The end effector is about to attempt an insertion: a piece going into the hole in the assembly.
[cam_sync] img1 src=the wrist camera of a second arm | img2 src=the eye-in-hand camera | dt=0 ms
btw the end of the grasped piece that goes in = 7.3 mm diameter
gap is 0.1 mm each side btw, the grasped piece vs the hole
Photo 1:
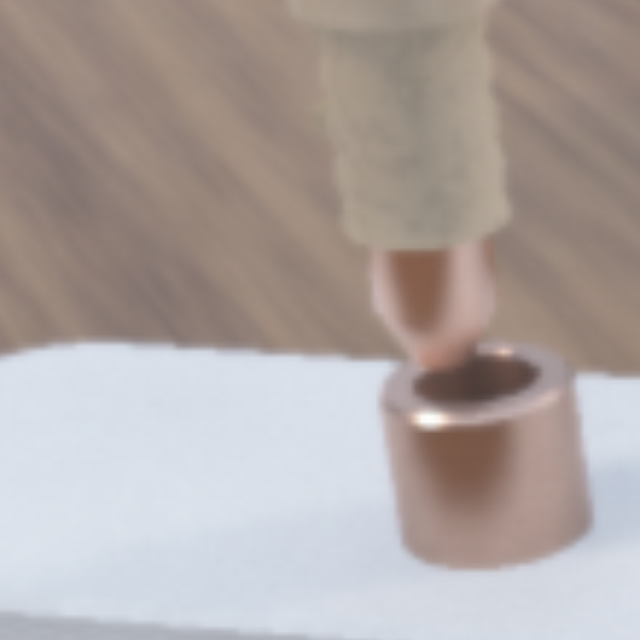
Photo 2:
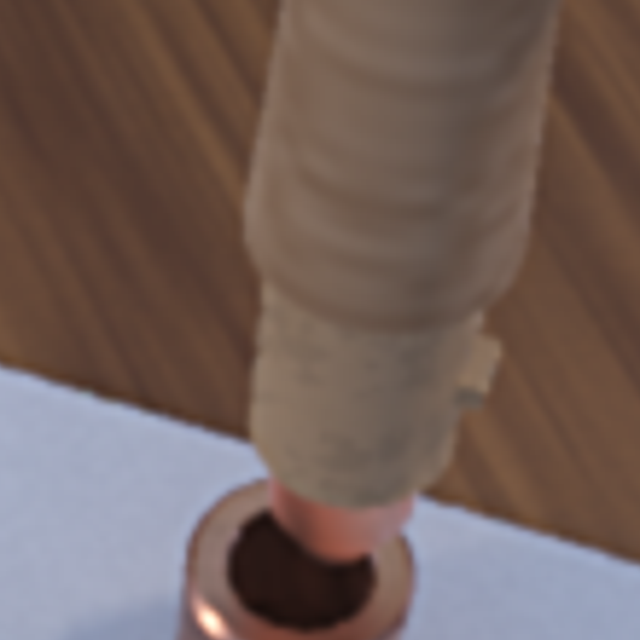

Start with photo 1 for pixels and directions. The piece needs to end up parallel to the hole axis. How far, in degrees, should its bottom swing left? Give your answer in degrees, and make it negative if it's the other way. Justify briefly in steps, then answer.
Bottom at (445, 357)
10 mm back along its center line: (424, 203)
If it were straight, that would be at (420, 202)
The difference has a component of 3.5 px right
At about 17.48 px/mm, that's 3.5 / 17.48 = 0.2 mm
Its top leans asin(0.2 / 10) = 1° that way, so its bottom points left
Answer: -1
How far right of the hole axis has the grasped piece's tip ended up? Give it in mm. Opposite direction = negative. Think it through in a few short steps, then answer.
Bottom at (445, 357), hole at (475, 378)
Gap along the axis ≈ 1.8 mm
Pushed straight in, it lands at (449, 384)
Its miss has a component of 26.5 px left
Scale that way ≈ 16.95 px/mm
Offset = 26.5 / 16.95 = 1.6 mm
Answer: -1.6
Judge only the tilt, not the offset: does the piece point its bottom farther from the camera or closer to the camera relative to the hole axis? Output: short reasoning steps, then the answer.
Bottom at (445, 357)
10 mm back along its center line: (424, 203)
If it were straight, that would be at (420, 202)
The difference has a component of 2.1 px closer to the camera
At about 5.96 px/mm, that's 2.1 / 5.96 = 0.4 mm
Its top leans asin(0.4 / 10) = 2° that way, so its bottom points farther from the camera
Answer: Farther
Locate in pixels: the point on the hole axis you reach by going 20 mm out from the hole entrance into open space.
(426, 63)
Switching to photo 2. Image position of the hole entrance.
(301, 566)
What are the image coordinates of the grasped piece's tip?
(334, 537)
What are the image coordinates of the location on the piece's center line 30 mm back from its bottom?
(404, 102)
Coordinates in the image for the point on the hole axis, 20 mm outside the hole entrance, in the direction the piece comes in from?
(350, 319)
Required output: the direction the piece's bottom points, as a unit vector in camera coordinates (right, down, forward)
[-0.01, 0.46, 0.89]
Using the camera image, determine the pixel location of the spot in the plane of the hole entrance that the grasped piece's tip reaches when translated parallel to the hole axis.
(330, 556)
